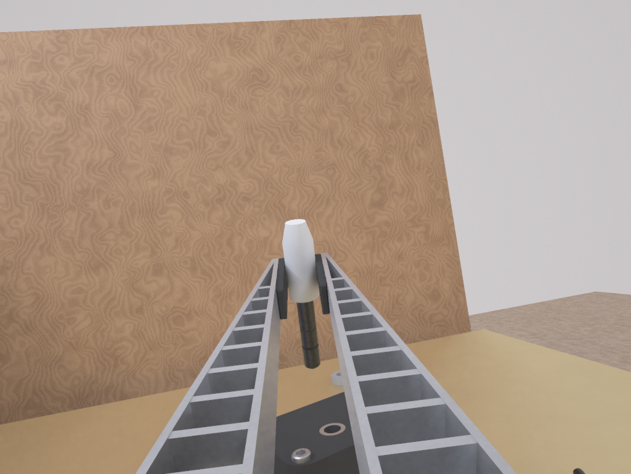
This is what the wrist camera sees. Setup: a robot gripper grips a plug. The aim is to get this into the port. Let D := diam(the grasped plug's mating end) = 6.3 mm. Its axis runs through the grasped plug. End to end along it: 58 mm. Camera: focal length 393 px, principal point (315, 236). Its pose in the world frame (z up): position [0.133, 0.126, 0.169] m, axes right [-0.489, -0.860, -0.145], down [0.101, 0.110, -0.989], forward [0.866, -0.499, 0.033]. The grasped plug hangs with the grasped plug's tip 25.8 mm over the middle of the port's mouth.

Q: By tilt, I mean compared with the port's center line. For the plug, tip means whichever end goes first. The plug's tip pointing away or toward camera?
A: away
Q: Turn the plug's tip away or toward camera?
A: toward
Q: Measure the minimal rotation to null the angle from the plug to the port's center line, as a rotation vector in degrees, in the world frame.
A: [7, 18, 0]
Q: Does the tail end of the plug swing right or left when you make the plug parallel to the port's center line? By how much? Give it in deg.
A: 1.4 degrees left
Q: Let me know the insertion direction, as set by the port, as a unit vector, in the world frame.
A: [0.00, 0.00, -1.00]
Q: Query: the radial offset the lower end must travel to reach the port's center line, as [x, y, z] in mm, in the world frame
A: [-1.0, -4.0, 0.0]
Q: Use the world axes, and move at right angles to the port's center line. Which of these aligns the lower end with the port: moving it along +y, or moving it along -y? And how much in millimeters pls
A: 4.0 mm -y
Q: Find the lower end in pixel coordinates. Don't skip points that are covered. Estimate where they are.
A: (312, 365)
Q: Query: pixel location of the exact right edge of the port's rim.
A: (341, 427)
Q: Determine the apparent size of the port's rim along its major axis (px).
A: 17
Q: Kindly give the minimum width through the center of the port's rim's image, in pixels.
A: 8
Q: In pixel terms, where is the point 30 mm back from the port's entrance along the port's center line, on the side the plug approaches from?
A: (321, 352)
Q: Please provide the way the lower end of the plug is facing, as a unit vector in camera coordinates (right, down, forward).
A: [0.10, 0.95, 0.29]
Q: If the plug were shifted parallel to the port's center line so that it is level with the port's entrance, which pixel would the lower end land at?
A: (322, 432)
